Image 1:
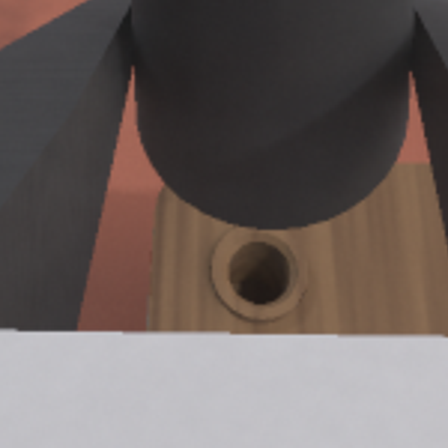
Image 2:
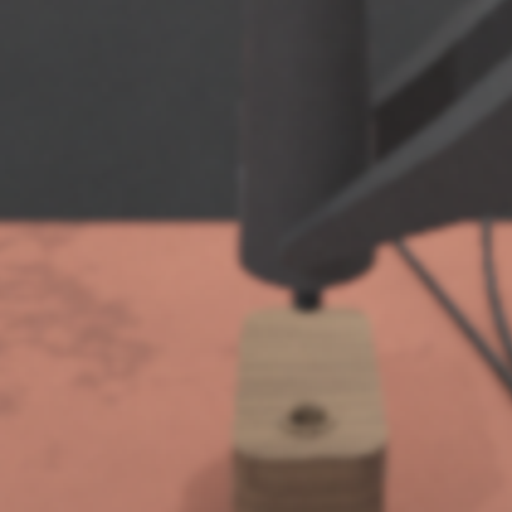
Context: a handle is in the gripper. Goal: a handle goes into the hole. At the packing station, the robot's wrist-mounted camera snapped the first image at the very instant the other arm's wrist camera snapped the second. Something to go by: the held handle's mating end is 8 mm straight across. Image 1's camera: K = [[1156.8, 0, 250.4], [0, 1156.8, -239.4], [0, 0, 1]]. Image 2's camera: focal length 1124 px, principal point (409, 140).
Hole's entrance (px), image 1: (260, 269)
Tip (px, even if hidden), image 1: (271, 157)
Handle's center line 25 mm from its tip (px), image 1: (272, 35)
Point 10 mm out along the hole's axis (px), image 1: (267, 235)
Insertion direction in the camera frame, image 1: [-0.09, 0.74, 0.66]
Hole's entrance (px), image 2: (307, 415)
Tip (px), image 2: (307, 304)
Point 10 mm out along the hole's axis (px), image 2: (308, 378)
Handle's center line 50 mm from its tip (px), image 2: (308, 99)
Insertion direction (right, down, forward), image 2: [-0.03, 0.95, 0.31]
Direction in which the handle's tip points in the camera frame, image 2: [-0.04, 0.91, 0.40]
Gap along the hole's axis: 29.6 mm
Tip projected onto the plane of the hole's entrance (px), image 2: (307, 418)
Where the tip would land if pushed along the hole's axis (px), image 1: (250, 267)
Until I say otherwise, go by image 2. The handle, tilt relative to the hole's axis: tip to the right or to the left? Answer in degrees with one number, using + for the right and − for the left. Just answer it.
0
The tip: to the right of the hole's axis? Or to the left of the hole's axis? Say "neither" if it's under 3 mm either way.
neither
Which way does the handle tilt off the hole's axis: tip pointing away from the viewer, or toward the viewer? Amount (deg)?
Away, 6°
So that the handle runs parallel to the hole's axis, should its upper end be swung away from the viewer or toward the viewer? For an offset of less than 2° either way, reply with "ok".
Away
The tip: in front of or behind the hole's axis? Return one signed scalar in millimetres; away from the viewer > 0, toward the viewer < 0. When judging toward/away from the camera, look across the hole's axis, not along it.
-1.4
